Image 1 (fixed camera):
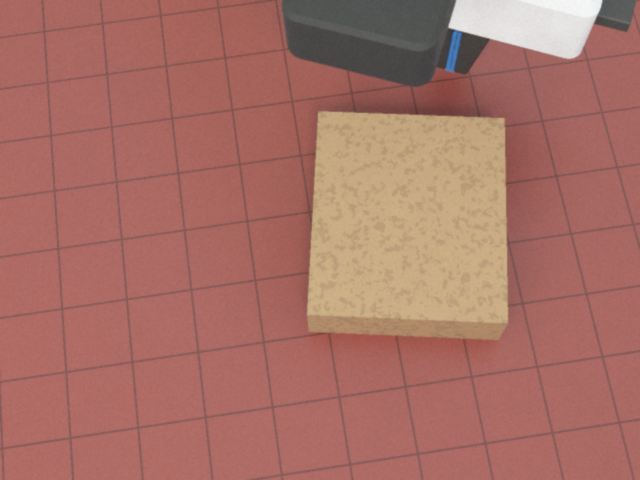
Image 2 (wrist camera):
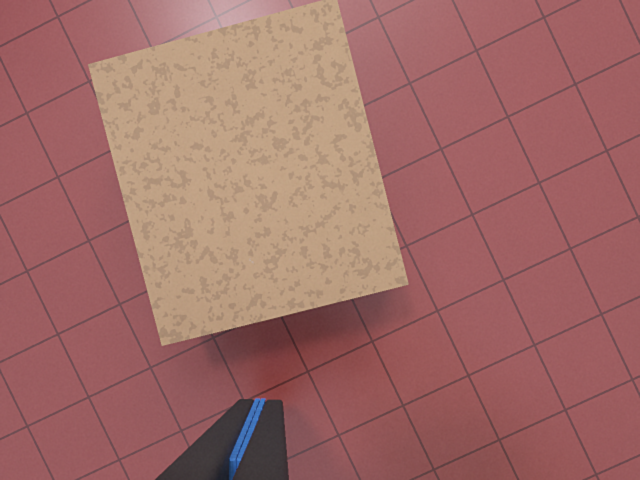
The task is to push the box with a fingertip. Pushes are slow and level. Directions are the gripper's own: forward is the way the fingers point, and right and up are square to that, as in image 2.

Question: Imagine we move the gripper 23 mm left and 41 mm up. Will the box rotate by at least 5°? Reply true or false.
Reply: true
